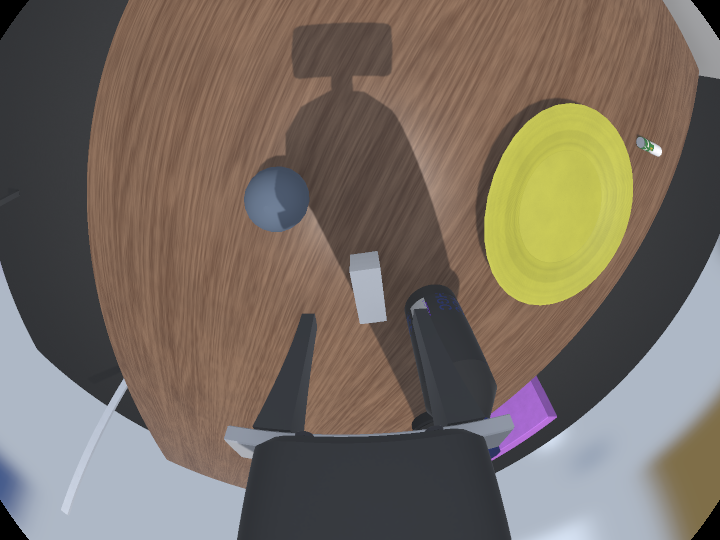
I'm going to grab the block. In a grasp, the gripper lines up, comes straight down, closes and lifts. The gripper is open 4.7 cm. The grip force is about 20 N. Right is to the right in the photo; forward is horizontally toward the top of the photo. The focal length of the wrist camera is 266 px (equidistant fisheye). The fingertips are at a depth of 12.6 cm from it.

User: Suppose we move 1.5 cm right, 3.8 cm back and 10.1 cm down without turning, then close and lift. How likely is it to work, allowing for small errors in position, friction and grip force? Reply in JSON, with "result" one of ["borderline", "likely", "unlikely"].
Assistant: {"result": "borderline"}
